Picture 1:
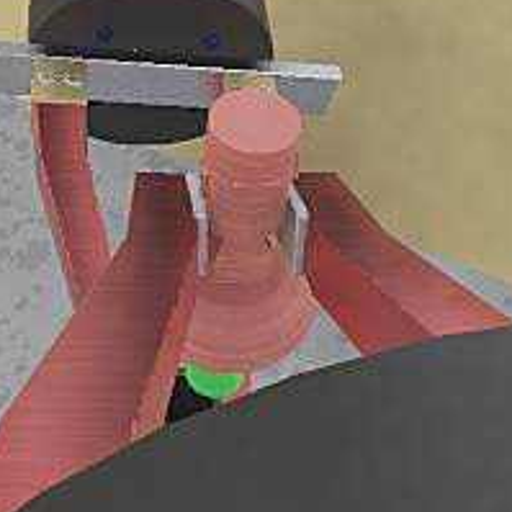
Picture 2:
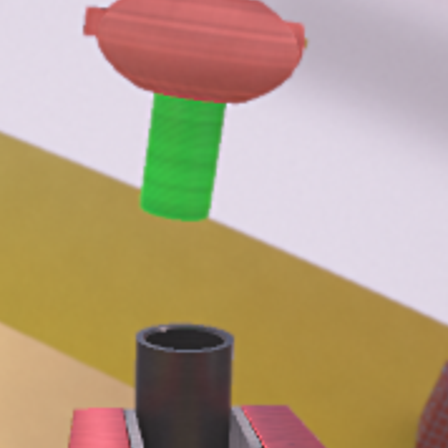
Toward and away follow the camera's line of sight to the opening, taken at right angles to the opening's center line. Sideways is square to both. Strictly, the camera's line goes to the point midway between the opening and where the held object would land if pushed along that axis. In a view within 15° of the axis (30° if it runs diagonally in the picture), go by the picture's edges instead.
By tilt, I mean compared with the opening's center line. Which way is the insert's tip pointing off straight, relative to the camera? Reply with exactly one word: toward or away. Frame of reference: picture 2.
away
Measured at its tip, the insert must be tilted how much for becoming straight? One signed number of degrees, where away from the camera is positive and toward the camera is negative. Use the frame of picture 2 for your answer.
-5°
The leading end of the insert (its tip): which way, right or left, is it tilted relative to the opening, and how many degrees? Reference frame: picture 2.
Left, 7°
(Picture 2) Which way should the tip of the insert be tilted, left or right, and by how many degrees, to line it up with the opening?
Right, 7 degrees
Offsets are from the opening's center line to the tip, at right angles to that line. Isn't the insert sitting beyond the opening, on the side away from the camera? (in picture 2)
Yes
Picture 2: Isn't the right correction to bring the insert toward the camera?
Yes
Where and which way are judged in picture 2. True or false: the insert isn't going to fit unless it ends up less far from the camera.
True
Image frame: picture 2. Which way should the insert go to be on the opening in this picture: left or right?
right
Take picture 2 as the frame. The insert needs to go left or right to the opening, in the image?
Right
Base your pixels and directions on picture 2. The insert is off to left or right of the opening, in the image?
Left
